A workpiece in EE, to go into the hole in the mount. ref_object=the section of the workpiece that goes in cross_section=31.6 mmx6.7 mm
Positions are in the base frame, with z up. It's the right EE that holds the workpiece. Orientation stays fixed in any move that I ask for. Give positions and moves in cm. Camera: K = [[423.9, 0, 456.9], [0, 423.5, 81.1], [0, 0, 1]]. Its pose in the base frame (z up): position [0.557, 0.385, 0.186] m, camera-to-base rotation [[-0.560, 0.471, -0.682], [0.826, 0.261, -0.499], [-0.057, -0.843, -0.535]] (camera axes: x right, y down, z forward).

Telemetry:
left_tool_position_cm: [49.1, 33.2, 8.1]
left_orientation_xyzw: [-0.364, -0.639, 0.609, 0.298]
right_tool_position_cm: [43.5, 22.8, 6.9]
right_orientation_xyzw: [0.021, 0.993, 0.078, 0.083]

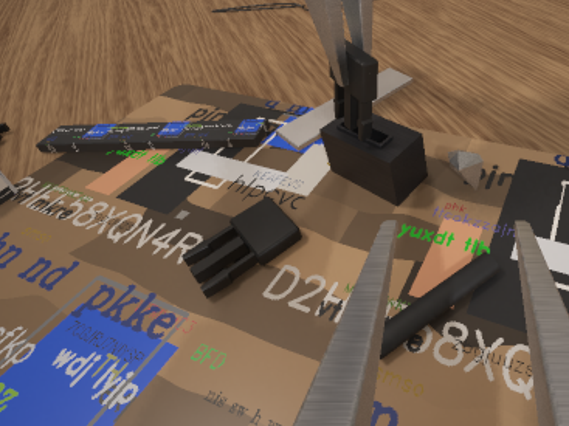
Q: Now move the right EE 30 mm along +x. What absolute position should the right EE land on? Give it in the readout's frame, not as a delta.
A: [46.5, 22.8, 6.9]
